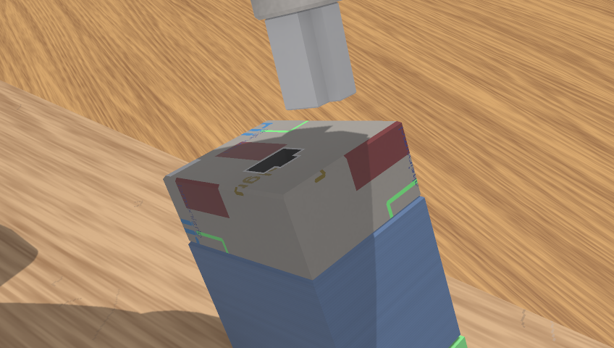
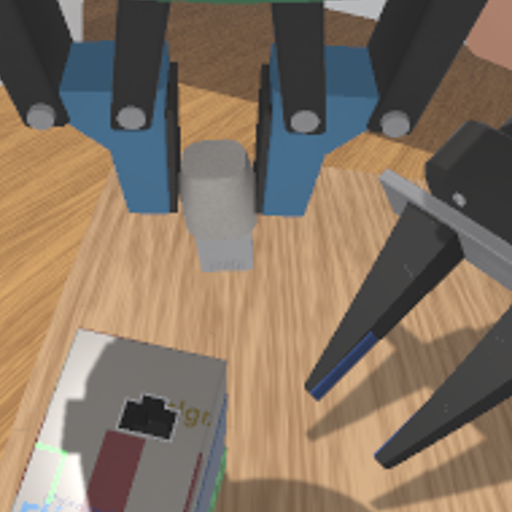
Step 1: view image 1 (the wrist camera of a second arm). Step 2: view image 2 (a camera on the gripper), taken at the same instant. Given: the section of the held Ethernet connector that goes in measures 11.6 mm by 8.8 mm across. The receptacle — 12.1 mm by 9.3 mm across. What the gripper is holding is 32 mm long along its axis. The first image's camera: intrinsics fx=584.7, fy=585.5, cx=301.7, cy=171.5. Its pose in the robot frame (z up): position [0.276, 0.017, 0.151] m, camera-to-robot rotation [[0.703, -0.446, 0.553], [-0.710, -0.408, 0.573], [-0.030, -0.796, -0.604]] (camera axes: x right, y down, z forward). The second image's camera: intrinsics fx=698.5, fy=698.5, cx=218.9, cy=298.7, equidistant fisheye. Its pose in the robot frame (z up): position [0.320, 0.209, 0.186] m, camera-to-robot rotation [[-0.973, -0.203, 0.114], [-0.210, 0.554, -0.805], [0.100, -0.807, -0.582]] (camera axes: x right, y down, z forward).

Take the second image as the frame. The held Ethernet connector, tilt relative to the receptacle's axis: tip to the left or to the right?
Right

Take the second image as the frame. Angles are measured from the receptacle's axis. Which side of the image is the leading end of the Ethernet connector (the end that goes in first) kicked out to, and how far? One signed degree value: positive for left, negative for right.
-5.9°

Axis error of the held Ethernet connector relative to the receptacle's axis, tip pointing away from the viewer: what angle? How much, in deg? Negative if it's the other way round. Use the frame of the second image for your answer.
-1.9

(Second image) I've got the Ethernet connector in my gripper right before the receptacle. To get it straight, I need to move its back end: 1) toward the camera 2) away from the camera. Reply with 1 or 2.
1

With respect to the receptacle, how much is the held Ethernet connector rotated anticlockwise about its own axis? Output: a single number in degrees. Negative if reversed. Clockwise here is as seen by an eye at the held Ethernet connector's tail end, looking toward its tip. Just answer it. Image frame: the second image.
12.7

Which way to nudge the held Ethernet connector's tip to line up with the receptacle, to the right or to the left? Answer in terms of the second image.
Left

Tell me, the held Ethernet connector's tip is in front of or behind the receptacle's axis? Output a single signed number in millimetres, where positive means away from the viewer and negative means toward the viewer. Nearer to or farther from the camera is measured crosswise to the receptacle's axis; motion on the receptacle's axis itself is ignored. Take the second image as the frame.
30.2

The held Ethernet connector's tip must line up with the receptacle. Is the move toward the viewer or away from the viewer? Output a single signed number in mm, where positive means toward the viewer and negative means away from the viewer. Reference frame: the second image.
30.2
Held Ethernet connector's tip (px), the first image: (321, 99)
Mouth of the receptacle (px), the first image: (274, 160)
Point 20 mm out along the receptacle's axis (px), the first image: (245, 79)
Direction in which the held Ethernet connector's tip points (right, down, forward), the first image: [0.22, 0.94, 0.27]
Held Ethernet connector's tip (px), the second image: (227, 259)
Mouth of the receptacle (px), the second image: (148, 419)
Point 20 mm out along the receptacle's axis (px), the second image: (140, 382)
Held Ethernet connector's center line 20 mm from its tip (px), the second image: (219, 201)
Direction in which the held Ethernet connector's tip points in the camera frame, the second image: [0.09, 0.55, 0.83]
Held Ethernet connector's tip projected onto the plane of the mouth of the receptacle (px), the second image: (226, 302)
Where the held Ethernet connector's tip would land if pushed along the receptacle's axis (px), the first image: (351, 195)

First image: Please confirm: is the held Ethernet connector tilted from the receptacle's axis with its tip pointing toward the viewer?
Yes
